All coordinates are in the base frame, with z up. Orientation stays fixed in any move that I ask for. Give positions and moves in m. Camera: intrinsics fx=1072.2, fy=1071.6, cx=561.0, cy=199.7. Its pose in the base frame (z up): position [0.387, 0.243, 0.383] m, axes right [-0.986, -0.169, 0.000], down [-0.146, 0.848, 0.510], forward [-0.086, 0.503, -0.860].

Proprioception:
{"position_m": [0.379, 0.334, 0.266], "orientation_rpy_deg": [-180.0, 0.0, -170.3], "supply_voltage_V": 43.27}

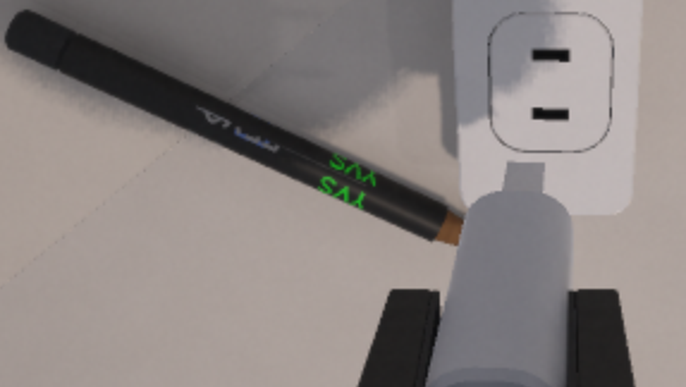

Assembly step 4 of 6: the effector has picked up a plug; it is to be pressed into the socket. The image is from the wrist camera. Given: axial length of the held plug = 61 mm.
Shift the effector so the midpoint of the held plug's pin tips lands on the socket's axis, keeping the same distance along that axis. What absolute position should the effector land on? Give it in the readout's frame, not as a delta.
[0.376, 0.330, 0.266]
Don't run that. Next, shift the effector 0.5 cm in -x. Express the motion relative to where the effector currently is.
[-0.005, 0.000, 0.000]
